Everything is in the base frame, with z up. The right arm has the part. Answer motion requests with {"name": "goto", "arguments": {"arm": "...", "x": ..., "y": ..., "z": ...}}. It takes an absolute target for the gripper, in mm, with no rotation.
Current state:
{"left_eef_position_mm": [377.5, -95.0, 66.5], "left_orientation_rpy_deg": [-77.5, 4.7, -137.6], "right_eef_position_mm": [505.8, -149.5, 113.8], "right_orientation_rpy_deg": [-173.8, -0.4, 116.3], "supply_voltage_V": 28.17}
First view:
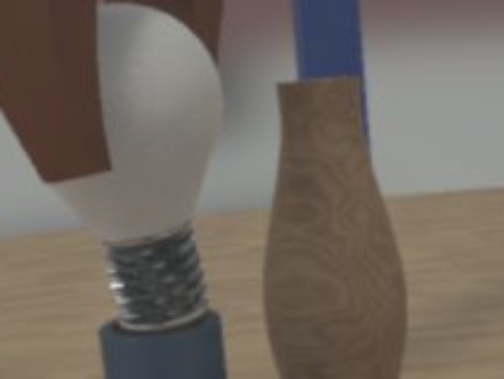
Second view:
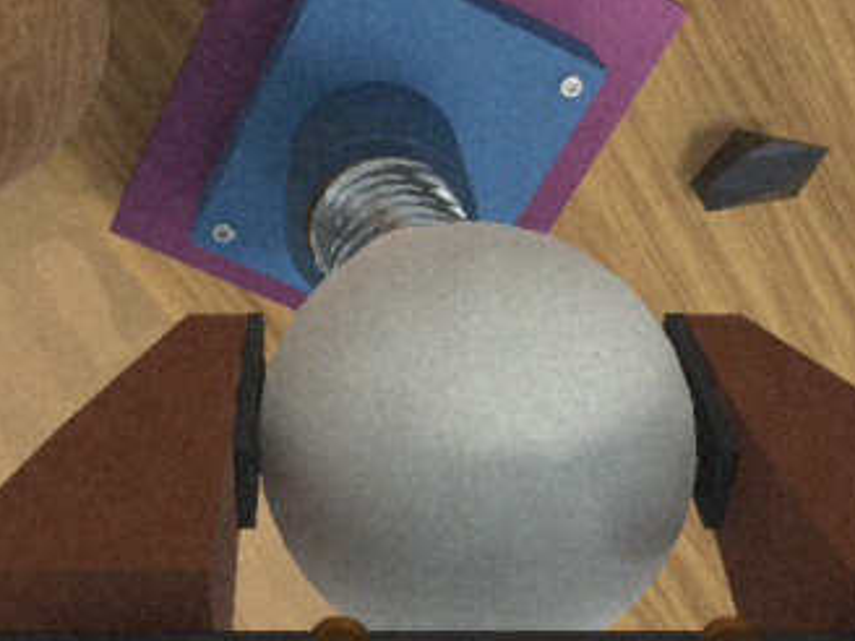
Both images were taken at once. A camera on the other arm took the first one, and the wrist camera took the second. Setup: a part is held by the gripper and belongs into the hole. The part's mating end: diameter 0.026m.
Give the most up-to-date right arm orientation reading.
[-173.8, -0.4, 116.3]
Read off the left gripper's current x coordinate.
377.5
